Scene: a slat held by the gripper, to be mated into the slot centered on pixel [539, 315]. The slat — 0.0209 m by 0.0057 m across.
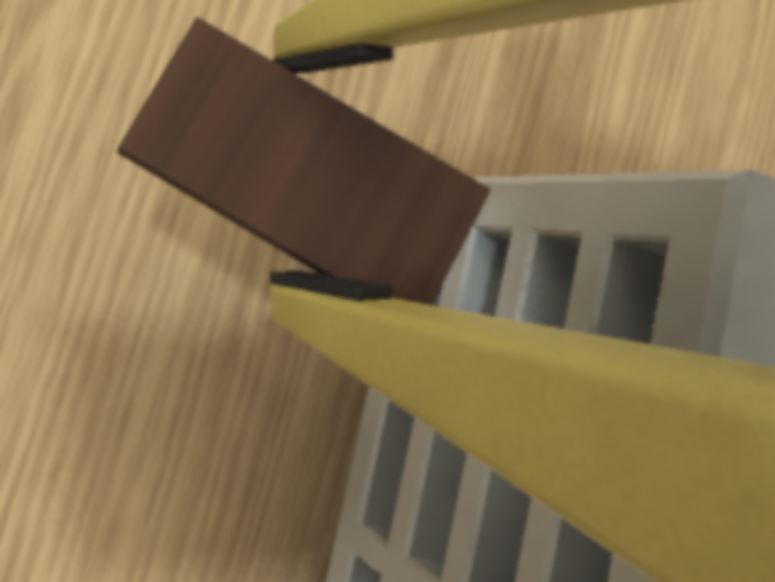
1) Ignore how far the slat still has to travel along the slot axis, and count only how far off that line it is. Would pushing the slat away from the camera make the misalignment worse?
Yes
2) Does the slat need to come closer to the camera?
Yes.
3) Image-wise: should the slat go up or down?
Down
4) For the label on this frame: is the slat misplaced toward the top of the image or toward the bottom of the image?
Top
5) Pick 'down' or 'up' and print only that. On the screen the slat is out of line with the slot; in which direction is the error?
up
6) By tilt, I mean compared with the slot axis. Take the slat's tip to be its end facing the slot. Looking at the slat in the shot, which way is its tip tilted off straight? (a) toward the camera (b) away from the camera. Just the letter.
a
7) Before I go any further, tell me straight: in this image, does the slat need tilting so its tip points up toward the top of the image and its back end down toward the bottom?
Yes
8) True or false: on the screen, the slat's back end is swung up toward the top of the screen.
True
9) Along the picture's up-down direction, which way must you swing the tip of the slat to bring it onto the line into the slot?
Upward
